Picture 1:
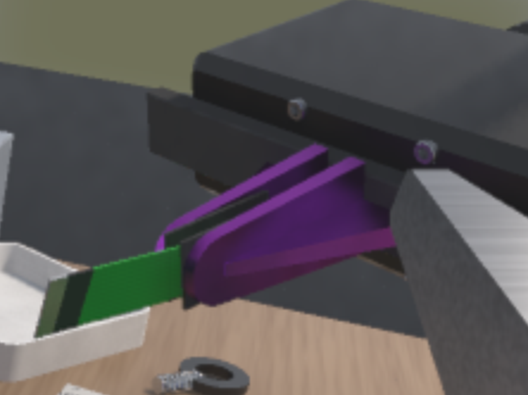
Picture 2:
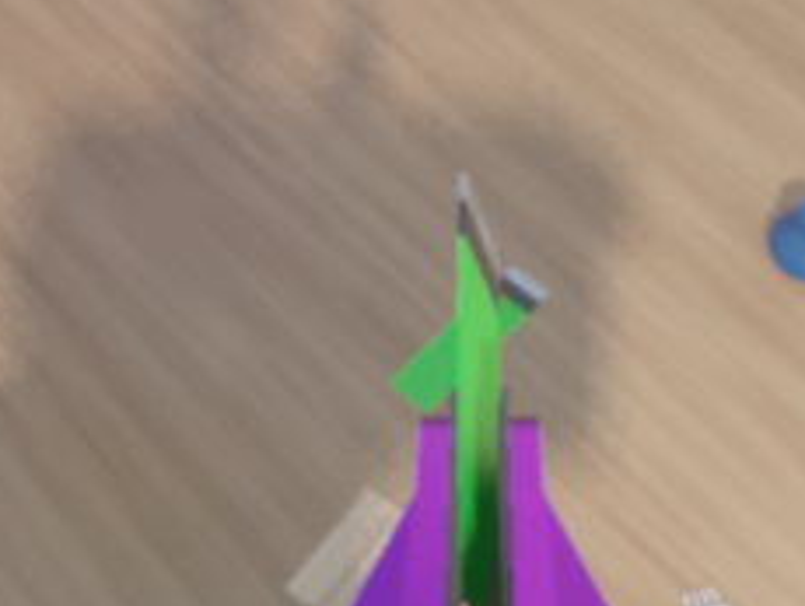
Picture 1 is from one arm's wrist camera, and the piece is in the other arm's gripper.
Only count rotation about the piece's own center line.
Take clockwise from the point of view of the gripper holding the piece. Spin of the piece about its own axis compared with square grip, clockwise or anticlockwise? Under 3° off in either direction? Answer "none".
anticlockwise
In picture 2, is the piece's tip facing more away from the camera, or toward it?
away
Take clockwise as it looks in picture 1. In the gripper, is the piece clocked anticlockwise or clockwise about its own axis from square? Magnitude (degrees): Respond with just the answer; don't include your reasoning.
16° clockwise
